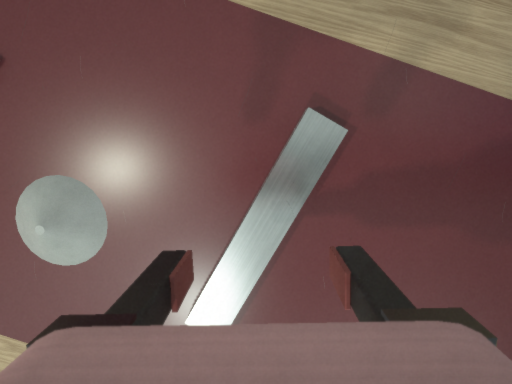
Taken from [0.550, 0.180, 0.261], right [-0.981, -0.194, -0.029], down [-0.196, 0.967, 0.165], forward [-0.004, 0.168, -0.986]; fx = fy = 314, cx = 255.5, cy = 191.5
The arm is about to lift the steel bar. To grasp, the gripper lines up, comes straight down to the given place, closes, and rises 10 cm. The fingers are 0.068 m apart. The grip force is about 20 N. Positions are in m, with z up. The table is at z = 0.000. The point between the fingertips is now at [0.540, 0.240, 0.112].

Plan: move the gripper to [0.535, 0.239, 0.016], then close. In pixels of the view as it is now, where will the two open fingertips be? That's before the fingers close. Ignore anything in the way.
[227, 217] and [312, 215]

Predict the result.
It slips out of the fingers as they lift.
